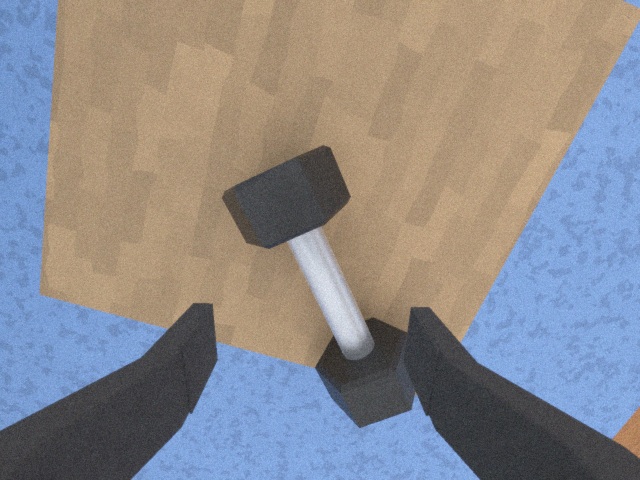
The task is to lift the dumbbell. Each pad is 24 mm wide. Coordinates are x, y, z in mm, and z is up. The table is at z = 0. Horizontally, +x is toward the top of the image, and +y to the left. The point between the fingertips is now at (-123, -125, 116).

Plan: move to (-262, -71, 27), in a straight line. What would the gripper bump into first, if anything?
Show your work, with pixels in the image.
Path of the gripper's tip: (311, 333) to (247, 416)
Height above the table: 116 mm to 27 mm
Nothing is in the way.
Answer: Nothing

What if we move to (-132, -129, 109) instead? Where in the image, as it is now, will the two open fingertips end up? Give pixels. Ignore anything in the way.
(233, 340) and (408, 343)

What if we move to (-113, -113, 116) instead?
(178, 308) and (376, 312)

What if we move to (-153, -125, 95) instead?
(237, 360) and (387, 362)

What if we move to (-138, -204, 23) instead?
(377, 269) and (476, 271)

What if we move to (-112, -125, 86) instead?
(235, 271) and (388, 274)

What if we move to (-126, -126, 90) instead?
(238, 303) and (392, 306)

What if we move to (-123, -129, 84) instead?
(246, 291) and (394, 294)
